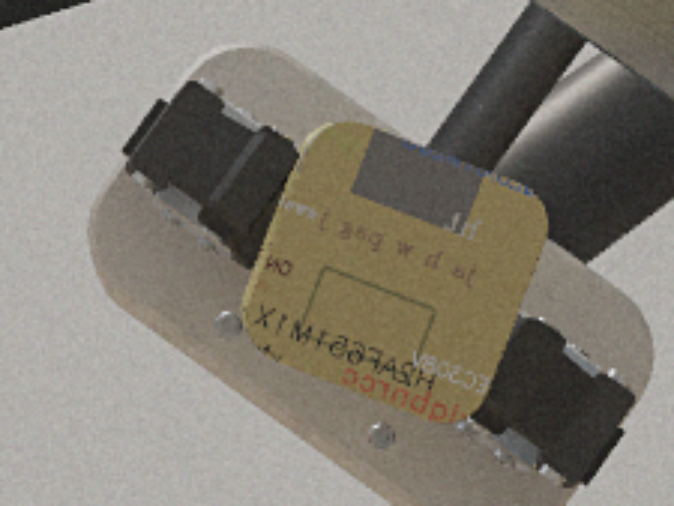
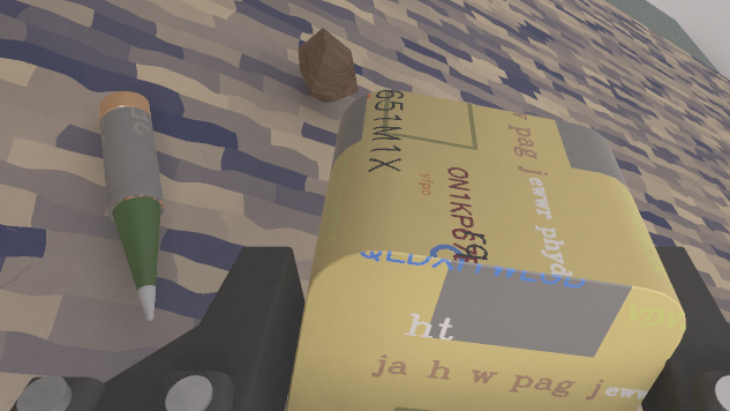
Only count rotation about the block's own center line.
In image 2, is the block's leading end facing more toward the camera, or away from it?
away
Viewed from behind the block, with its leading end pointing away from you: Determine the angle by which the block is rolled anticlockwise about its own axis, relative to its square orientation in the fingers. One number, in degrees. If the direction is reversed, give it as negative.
-14.5
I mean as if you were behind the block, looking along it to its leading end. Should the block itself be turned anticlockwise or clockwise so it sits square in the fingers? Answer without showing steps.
anticlockwise
